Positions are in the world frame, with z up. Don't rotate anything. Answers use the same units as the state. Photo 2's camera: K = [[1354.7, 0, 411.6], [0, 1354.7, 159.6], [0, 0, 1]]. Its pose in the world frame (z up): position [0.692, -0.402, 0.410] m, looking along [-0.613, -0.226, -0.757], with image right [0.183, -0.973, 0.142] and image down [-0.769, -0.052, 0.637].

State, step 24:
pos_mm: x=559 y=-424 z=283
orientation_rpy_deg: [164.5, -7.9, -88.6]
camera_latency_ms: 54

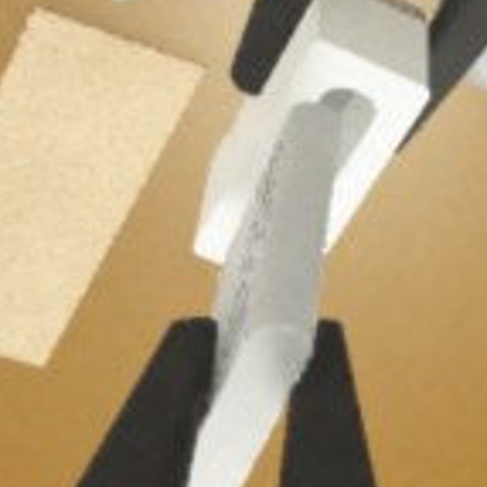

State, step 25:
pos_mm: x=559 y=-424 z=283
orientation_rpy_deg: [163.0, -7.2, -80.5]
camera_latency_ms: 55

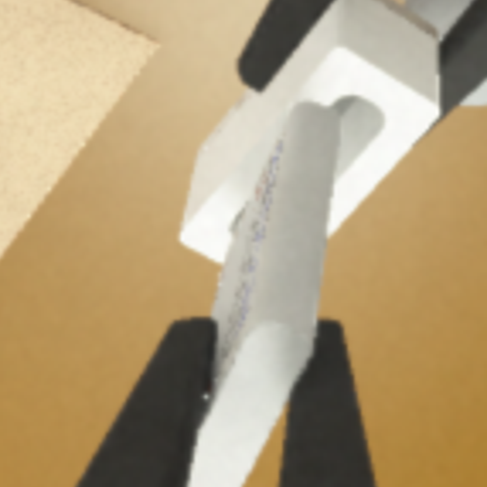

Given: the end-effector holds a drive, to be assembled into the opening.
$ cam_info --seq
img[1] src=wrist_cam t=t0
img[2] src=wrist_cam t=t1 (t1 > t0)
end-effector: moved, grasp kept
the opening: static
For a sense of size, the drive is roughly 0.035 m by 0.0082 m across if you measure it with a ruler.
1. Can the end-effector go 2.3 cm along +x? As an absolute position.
x=582 y=-424 z=283
